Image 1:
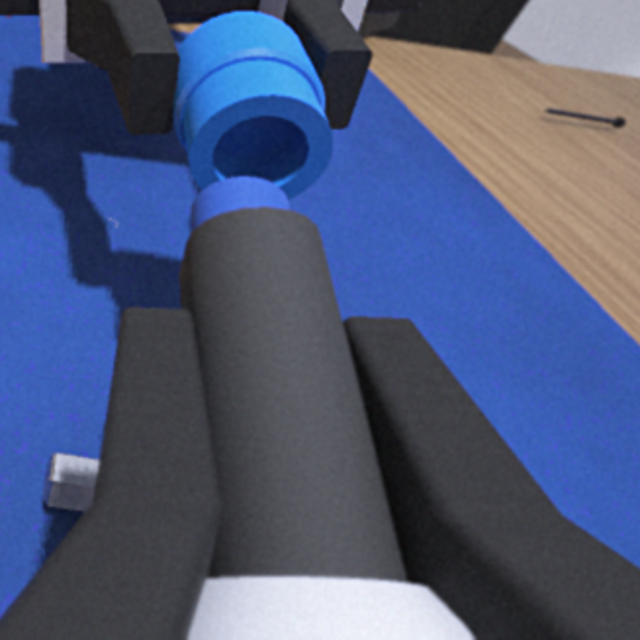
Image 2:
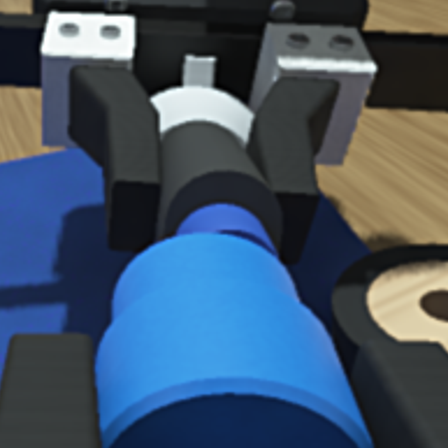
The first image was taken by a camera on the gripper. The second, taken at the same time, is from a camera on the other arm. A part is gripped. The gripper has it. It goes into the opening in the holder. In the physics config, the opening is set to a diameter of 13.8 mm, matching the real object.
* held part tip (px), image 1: x=238, y=206
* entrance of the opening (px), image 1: x=260, y=155
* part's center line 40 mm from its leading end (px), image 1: x=289, y=571
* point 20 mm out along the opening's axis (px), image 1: x=290, y=259
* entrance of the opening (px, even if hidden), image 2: x=203, y=309
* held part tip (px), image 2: x=229, y=274
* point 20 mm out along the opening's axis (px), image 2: x=189, y=220
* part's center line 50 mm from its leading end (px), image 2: x=191, y=166
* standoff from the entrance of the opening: 10 mm
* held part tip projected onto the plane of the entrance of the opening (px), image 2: x=240, y=322
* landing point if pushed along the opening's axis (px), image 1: x=228, y=161

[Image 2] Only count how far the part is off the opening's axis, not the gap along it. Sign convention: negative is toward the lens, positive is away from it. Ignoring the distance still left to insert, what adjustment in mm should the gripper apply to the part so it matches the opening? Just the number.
-3

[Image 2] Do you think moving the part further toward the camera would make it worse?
No

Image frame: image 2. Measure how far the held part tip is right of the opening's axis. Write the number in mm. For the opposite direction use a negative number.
4

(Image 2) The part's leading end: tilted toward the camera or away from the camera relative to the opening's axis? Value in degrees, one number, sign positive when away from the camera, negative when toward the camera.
-10

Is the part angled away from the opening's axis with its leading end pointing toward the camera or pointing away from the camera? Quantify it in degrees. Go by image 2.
toward, 10 degrees
